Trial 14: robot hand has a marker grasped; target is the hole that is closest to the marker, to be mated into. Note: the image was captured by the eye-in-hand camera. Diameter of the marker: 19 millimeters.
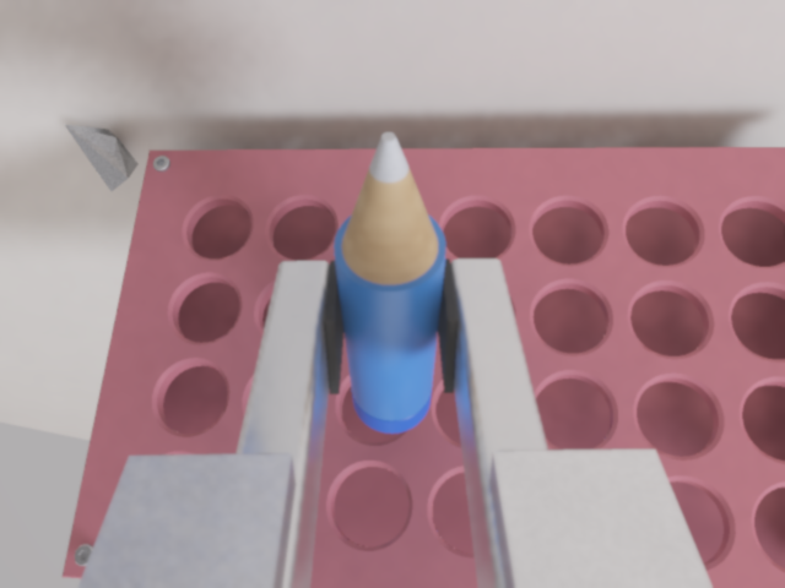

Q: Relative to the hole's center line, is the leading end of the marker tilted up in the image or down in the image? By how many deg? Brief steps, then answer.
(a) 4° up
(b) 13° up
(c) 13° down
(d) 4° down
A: Leading end at (391, 398)
50 mm back along its center line: (390, 283)
If it were straight, that would be at (362, 341)
The difference has a component of 60.1 px up in the image
At about 5.27 px/mm, that's 60.1 / 5.27 = 11.4 mm
Its tail end leans asin(11.4 / 50) = 13° that way, so its leading end points down in the image
So: c
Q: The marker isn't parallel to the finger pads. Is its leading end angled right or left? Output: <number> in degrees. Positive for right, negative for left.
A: 0
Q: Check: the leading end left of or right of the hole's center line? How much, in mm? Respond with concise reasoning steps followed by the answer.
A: Leading end at (391, 398), hole at (376, 404)
Gap along the axis ≈ 8.9 mm
Pushed straight in, it lands at (395, 405)
Its miss has a component of 19.4 px right
Scale that way ≈ 3.87 px/mm
Offset = 19.4 / 3.87 = 5.0 mm
So: right, 5.0 mm
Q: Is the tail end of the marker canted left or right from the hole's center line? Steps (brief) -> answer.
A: Leading end at (391, 398)
50 mm back along its center line: (390, 283)
If it were straight, that would be at (362, 341)
The difference has a component of 26.8 px right
At about 5.52 px/mm, that's 26.8 / 5.52 = 4.9 mm
Its tail end leans asin(4.9 / 50) = 6° that way, so its leading end points left
So: right
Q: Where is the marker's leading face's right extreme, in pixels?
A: (426, 398)
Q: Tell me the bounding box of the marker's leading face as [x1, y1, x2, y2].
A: [357, 367, 426, 430]
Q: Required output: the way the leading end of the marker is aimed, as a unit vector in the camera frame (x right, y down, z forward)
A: [0.00, 0.55, 0.84]
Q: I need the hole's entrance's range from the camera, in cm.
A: 17.9 cm
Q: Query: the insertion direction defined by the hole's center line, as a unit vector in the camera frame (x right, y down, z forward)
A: [0.10, 0.34, 0.93]
